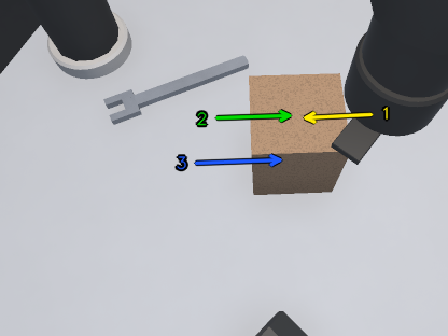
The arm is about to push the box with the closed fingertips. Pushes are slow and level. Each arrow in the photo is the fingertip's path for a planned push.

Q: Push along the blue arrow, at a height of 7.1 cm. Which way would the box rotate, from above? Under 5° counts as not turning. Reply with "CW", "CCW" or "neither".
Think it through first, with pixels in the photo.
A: The push goes from [196, 163] to [279, 160].
In the photo, it goes mostly right.
The center of mass is at [293, 138]. Projected to the push's height, it's at [295, 127].
The push's line passes below the center of mass.
Pushing right, below the center of mass, turns it counterclockwise.
Answer: CCW
